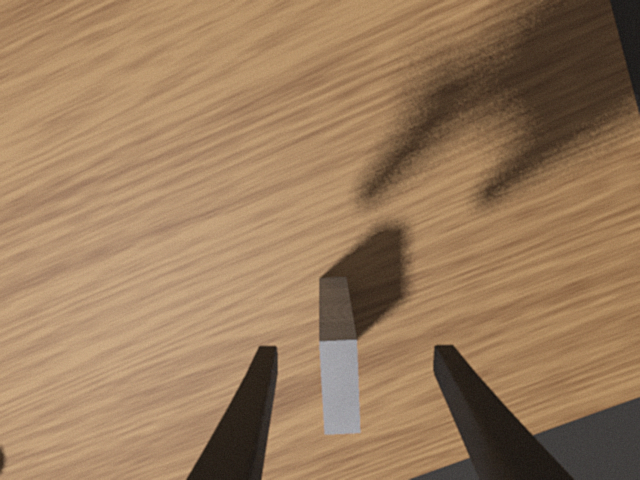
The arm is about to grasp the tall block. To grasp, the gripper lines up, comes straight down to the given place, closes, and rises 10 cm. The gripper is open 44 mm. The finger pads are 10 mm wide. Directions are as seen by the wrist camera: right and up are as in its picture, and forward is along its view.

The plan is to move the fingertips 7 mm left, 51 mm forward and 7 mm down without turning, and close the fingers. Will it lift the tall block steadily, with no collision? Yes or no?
Yes

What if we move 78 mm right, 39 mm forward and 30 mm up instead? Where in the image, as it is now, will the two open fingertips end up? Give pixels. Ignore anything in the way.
(501, 249) and (623, 248)

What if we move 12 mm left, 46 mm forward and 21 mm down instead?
(256, 384) and (373, 383)

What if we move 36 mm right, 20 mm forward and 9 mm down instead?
(395, 370) and (531, 369)

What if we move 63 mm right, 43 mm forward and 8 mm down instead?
(458, 353) and (577, 352)

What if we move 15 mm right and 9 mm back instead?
(331, 366) and (497, 365)

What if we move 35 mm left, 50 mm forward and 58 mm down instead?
(197, 479) and (312, 478)

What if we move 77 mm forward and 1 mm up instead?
(292, 313) and (393, 313)
